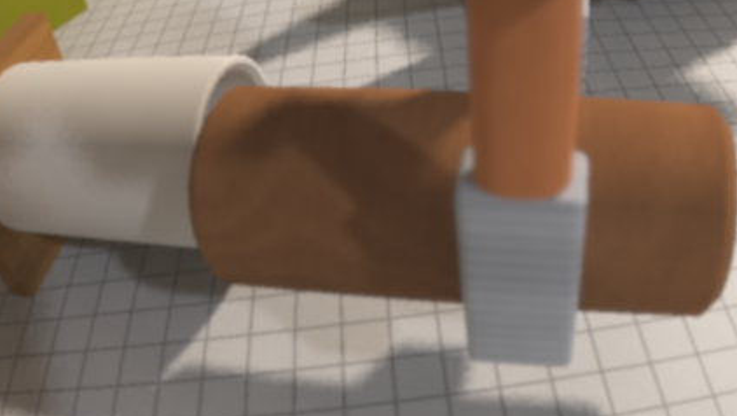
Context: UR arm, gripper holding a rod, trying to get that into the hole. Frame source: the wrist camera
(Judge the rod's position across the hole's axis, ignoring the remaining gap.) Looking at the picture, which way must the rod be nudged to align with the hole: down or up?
Up
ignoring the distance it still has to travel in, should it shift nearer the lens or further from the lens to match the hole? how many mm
further from the lens, 19.6 mm
